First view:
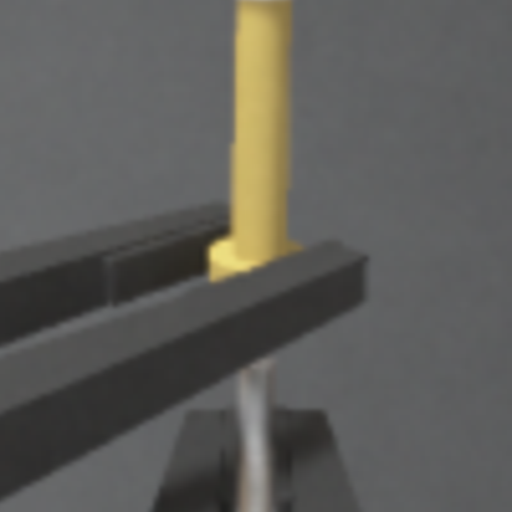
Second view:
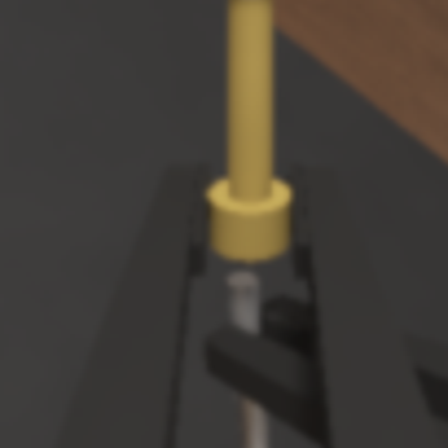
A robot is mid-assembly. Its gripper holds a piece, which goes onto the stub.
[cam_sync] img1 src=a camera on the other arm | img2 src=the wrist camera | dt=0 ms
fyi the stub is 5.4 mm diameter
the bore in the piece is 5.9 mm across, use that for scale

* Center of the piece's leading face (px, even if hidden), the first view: (258,314)
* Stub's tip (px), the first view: (256,361)
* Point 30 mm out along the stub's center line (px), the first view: (256,165)
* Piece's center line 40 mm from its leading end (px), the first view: (263,40)
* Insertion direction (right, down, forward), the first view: [0.00, 0.92, 0.40]
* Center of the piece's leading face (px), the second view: (249,241)
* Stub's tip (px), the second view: (241,279)
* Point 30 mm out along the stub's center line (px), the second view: (231,125)
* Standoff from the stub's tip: 8.4 mm
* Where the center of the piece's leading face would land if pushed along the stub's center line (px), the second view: (252,283)
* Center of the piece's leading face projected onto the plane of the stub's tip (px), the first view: (258,367)

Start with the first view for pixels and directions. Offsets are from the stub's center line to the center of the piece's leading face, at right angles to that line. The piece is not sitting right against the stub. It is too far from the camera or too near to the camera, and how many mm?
Too near to the camera, by 2.3 mm.

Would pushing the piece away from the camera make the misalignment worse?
No

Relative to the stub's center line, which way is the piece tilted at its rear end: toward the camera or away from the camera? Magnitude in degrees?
Toward, 4°

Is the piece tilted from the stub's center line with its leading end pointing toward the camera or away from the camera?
Away

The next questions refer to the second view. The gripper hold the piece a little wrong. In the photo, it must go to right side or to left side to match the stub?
Left side

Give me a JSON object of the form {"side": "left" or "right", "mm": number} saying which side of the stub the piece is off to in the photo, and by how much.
{"side": "right", "mm": 1.8}
